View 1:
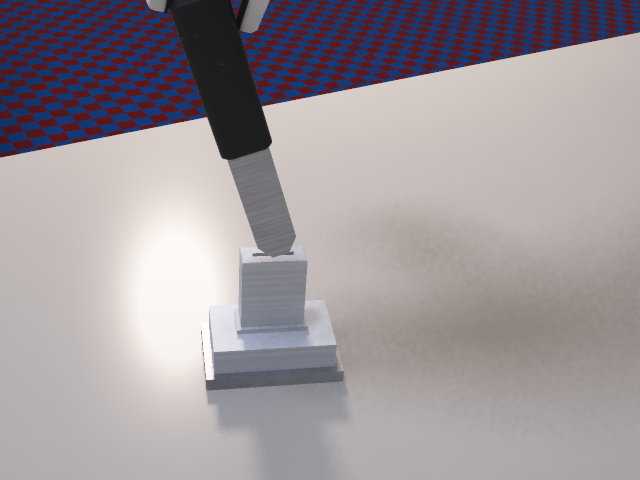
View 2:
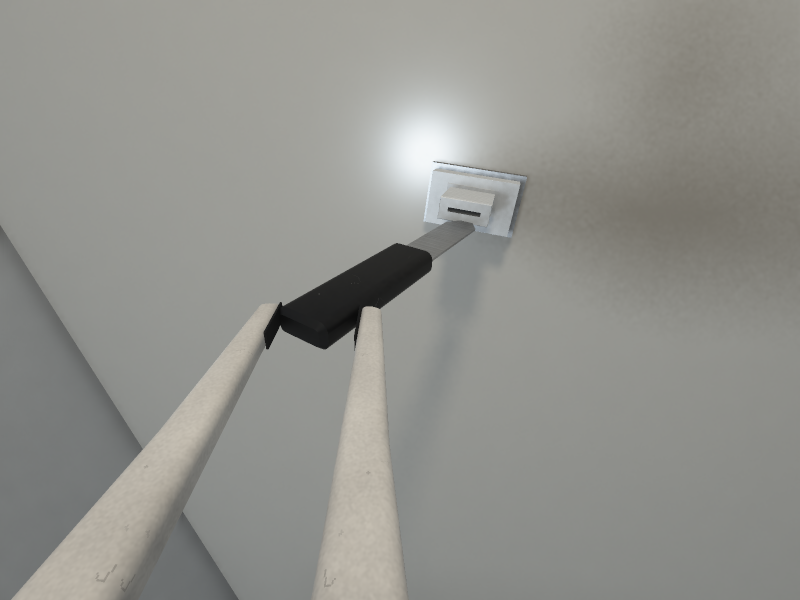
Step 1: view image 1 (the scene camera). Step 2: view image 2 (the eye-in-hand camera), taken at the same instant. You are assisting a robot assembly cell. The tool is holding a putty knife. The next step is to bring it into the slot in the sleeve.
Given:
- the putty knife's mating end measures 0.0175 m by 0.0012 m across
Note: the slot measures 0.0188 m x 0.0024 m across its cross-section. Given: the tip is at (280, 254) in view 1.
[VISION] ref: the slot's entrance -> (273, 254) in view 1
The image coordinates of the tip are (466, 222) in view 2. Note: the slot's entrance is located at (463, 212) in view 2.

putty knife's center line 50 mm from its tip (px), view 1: (252, 166)
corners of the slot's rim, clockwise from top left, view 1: (252, 253), (293, 251), (294, 254), (252, 256)
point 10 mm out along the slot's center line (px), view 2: (461, 216)
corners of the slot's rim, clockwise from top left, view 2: (448, 207), (480, 213), (479, 217), (447, 211)
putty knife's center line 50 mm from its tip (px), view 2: (422, 250)
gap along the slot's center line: 2.7 mm
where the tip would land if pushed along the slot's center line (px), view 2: (466, 221)
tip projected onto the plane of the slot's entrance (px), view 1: (280, 259)

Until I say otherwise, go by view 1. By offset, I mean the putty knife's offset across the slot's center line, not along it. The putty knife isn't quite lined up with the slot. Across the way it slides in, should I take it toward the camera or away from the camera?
away

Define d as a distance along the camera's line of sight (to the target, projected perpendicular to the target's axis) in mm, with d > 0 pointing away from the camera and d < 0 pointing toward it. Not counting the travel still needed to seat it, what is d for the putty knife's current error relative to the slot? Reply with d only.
-4.3

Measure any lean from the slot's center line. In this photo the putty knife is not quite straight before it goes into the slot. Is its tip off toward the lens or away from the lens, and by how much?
Away from the lens, 8°

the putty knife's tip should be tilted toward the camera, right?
yes

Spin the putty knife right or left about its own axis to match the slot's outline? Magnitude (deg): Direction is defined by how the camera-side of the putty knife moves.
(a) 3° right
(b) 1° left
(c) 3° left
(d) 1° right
c

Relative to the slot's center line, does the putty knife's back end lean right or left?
left
